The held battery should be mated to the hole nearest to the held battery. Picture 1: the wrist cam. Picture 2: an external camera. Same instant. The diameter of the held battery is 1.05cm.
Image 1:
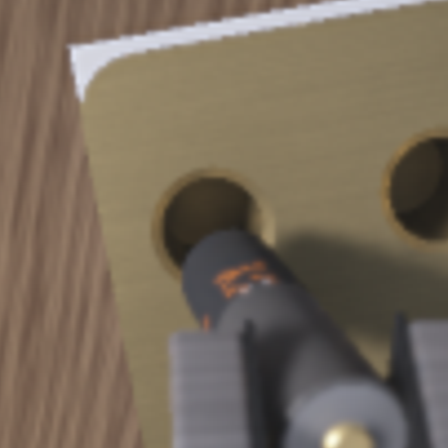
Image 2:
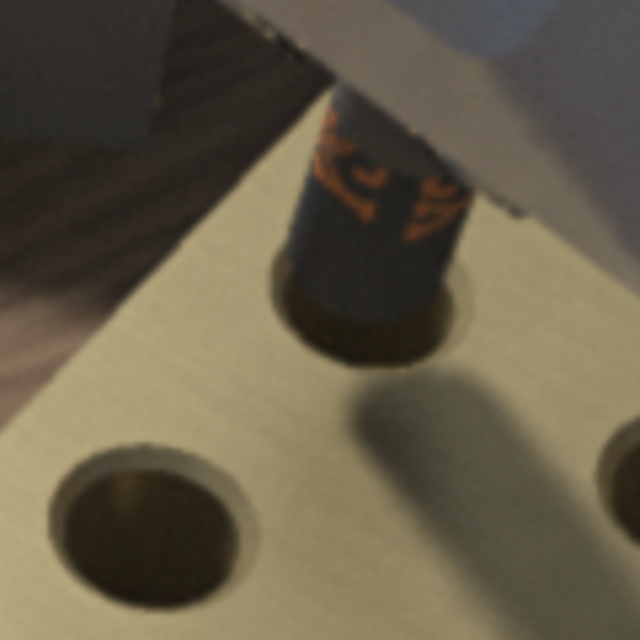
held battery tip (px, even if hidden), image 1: (230, 277)
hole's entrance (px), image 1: (213, 231)
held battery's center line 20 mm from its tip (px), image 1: (274, 340)
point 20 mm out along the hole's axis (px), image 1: (223, 258)
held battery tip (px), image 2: (366, 253)
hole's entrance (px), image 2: (371, 292)
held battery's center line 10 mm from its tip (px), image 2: (393, 177)
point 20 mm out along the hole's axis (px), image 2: (419, 91)
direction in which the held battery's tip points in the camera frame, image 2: [-0.04, 0.46, 0.89]
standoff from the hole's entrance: 8.2 mm
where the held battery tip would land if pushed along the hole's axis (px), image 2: (347, 334)
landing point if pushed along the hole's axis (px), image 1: (226, 265)
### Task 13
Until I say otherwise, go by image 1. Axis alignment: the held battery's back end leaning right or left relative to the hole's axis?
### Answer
right
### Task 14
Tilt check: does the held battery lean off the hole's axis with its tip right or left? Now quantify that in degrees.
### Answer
8 degrees left
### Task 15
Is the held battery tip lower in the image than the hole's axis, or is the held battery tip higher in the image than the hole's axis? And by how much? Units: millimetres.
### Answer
3.8 mm lower
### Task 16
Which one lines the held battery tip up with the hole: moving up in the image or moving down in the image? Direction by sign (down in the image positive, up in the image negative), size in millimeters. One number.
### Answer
-3.8
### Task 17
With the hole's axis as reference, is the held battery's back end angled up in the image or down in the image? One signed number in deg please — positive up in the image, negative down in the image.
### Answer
-7
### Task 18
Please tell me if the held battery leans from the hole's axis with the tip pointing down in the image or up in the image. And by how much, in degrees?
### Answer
7 degrees up
